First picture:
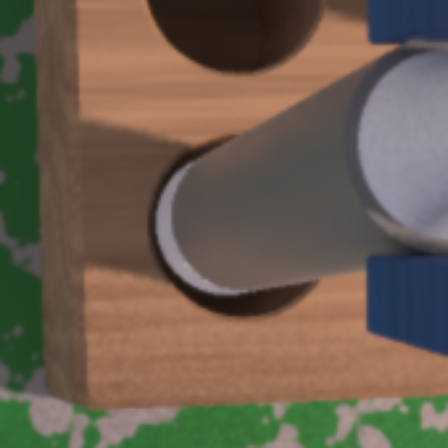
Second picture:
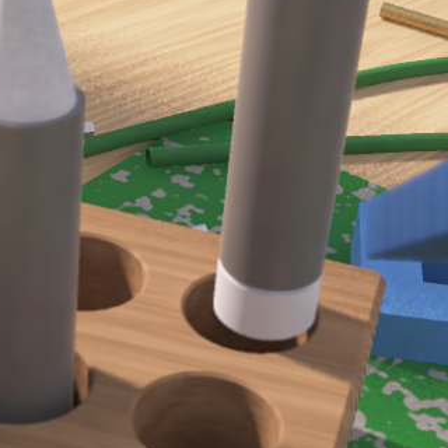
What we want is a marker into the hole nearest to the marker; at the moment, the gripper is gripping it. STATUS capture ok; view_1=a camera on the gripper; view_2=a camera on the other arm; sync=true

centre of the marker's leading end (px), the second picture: (264, 312)
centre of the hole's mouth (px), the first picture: (242, 225)
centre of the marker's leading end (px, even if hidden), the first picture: (224, 224)

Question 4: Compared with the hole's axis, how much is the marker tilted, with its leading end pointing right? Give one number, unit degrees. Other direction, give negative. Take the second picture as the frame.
1
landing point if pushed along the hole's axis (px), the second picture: (263, 313)
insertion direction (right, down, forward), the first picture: [-0.21, 0.06, 0.98]
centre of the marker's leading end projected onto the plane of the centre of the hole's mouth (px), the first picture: (223, 224)

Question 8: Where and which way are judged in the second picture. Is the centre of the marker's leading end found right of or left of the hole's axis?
right

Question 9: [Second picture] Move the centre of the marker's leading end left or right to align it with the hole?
left

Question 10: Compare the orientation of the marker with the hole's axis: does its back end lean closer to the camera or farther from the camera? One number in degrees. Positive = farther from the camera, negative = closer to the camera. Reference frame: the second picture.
-1

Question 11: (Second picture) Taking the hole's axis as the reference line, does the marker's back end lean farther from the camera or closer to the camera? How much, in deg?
closer, 1°
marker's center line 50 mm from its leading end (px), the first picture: (327, 187)
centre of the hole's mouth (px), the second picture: (250, 310)
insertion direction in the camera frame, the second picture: [-0.13, 0.74, 0.66]
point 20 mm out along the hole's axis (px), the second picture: (264, 216)

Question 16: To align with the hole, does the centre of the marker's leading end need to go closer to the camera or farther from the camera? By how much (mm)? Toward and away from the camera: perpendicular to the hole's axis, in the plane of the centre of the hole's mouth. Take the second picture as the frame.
0 mm
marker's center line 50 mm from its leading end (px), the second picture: (300, 54)
